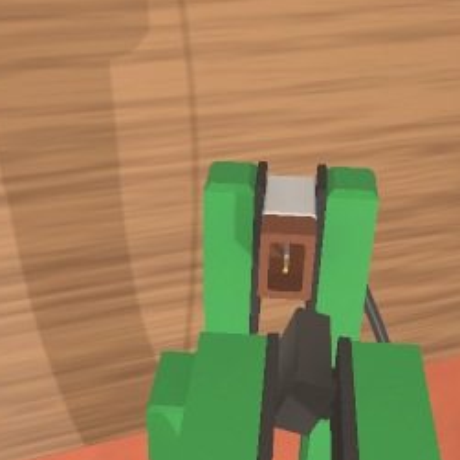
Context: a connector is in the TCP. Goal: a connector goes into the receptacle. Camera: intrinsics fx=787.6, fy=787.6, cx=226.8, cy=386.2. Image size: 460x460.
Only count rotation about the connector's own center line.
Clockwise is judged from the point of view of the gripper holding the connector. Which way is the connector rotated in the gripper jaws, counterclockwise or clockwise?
clockwise
